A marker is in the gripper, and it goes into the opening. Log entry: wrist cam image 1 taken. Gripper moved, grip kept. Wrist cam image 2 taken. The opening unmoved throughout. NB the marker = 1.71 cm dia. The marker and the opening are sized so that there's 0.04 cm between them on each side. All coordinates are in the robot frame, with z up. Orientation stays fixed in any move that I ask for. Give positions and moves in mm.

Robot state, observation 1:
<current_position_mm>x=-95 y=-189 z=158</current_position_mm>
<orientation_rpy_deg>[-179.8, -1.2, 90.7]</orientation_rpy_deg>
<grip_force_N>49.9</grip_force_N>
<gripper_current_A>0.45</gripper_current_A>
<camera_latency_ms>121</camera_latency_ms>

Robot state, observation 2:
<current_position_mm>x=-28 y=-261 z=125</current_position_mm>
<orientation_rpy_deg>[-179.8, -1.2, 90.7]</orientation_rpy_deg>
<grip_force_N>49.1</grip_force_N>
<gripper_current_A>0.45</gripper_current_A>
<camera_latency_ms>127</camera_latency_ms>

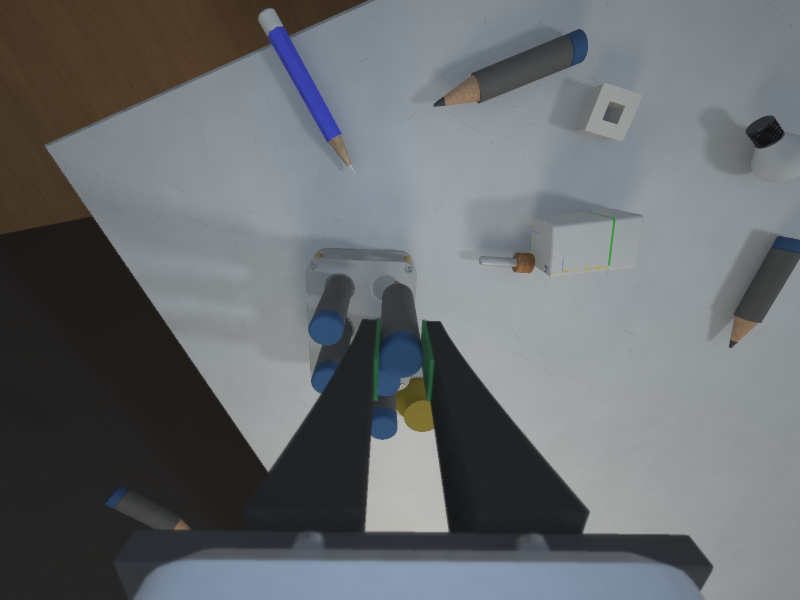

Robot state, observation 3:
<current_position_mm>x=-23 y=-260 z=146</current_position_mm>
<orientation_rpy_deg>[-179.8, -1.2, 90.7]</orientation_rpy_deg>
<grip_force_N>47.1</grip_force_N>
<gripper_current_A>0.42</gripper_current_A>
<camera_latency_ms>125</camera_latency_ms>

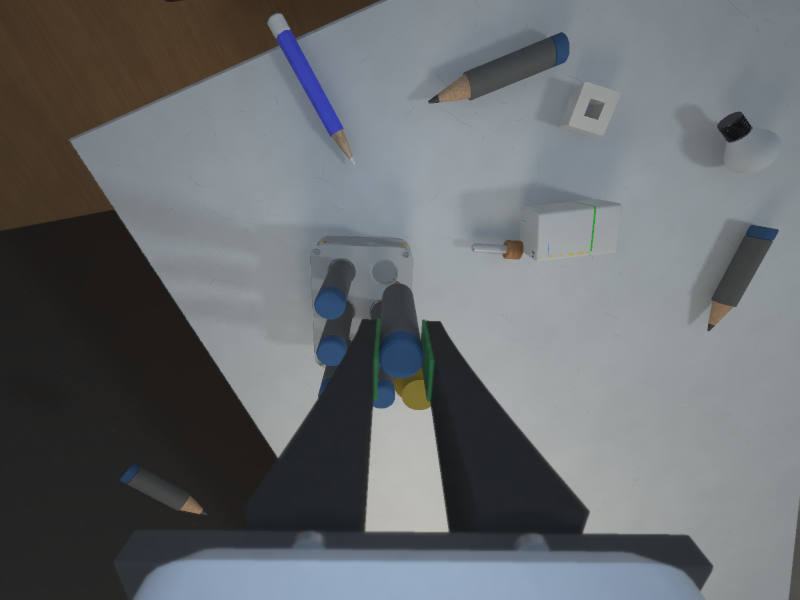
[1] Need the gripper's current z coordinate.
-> 146 mm
